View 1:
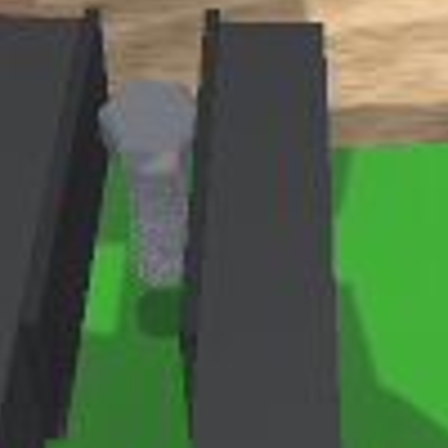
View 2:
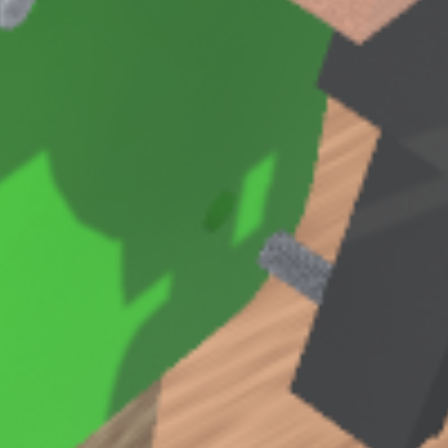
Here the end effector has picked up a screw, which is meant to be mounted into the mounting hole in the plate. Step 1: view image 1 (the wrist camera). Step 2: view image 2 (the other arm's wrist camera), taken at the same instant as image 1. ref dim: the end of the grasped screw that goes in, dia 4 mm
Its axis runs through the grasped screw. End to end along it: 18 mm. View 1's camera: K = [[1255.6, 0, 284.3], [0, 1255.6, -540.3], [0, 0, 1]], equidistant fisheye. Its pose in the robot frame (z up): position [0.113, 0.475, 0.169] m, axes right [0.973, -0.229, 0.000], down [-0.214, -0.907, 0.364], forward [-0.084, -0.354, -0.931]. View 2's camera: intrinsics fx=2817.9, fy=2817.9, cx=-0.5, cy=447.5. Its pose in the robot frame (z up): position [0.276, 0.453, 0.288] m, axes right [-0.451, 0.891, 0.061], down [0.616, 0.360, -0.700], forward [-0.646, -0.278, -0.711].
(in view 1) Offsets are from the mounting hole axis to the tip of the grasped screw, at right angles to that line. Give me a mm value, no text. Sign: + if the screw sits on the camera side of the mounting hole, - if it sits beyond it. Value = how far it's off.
-0.8

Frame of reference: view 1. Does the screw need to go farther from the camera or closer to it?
Closer to the camera, by 0.8 mm.

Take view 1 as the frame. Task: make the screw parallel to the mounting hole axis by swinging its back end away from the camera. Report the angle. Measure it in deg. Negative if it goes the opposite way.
-3

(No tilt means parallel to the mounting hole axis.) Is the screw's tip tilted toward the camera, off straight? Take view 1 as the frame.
Yes.
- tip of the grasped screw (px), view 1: (159, 265)
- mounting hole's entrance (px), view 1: (164, 313)
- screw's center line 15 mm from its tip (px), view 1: (153, 138)
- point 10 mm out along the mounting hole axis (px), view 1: (154, 246)
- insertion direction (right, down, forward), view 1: [0.00, 0.93, 0.36]
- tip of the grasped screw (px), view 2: (270, 248)
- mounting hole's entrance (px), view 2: (219, 210)
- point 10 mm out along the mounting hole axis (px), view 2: (307, 260)
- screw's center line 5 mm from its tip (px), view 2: (313, 276)
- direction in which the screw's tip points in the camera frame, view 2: [-0.74, -0.55, 0.40]
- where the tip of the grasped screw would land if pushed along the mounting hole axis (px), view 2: (218, 218)
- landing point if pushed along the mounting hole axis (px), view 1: (165, 304)

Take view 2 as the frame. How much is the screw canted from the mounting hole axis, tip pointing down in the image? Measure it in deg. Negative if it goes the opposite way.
-4
